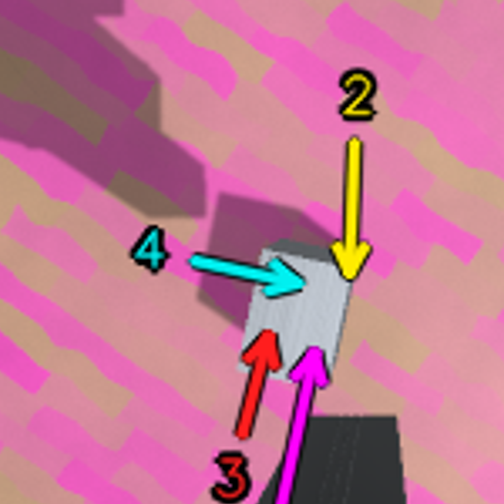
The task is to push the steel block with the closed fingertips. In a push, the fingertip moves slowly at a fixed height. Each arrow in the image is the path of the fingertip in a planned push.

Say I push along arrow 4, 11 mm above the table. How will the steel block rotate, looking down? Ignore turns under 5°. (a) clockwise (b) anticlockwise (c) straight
a

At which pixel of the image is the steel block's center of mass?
(302, 308)

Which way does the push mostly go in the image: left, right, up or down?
right

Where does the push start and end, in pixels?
From (195, 261) to (297, 283)
